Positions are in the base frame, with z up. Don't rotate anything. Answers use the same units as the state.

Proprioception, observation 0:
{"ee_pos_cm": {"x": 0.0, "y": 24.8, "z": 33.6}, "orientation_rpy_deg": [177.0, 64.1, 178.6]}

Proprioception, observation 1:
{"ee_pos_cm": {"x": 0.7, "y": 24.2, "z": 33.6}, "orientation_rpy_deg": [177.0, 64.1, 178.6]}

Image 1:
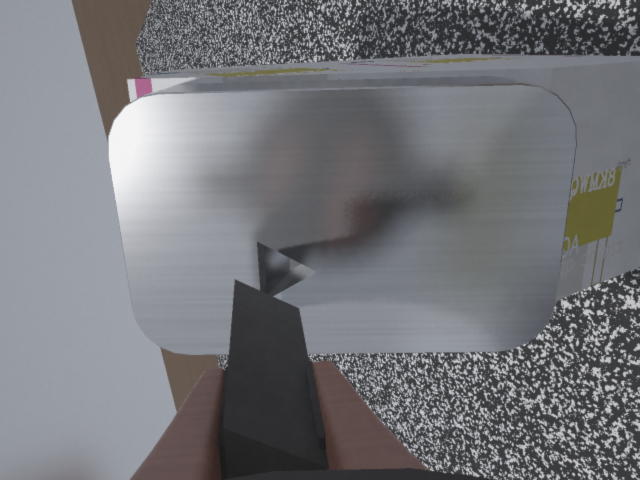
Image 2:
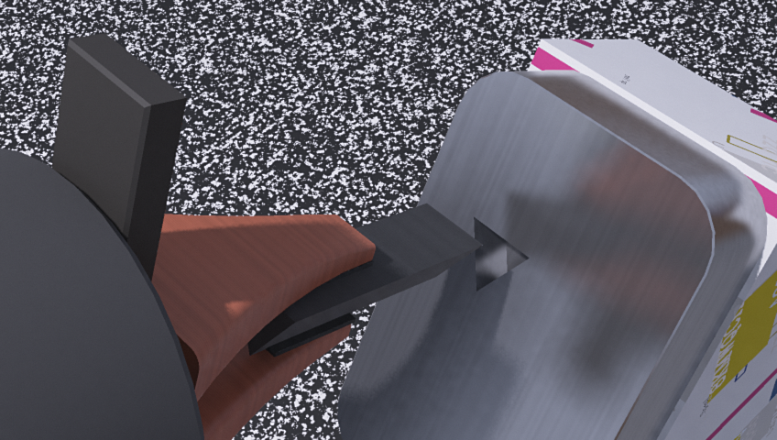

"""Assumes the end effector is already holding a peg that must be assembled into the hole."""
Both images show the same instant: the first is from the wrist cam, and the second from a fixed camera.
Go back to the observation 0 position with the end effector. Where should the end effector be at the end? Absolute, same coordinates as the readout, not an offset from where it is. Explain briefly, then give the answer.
Now at {"x": 0.7, "y": 24.2, "z": 33.6}
Move by {"x": -0.7, "y": 0.6, "z": 0.0}
x: 0.7 - 0.7 = 0.0
y: 24.2 + 0.6 = 24.8
z: 33.6 + 0.0 = 33.6
Answer: {"x": 0.0, "y": 24.8, "z": 33.6}
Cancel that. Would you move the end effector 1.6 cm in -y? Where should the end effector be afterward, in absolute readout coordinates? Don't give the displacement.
{"x": 0.7, "y": 22.6, "z": 33.6}
